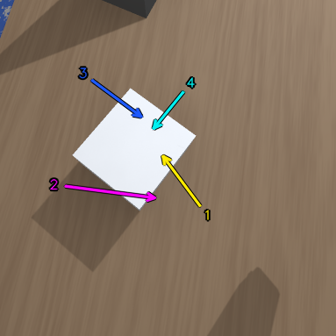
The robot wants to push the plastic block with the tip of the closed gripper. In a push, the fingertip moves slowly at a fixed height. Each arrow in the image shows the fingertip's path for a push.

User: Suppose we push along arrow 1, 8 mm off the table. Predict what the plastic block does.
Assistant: It slides, and turns counterclockwise by about 5° (seen from above).
